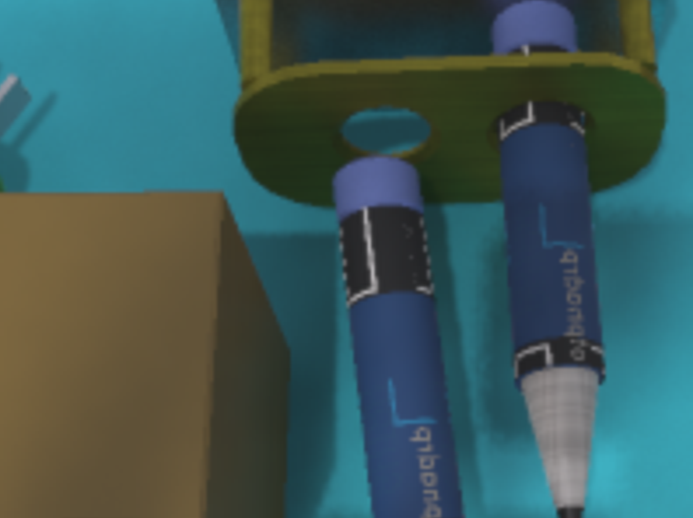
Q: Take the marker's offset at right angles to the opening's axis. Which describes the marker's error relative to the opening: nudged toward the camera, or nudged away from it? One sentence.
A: It's nudged away from the camera.

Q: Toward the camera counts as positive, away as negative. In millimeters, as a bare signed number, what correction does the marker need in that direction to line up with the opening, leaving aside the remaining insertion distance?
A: 2.5

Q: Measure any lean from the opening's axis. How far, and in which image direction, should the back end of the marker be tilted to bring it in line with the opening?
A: 5° to the left

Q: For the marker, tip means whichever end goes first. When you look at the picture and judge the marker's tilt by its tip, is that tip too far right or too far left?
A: The tip is too far left.

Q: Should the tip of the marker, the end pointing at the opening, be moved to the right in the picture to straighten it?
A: Yes

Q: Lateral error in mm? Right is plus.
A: -2.0 mm

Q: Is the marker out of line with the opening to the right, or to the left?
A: left

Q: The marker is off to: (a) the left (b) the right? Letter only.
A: a

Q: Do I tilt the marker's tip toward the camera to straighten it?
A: No.
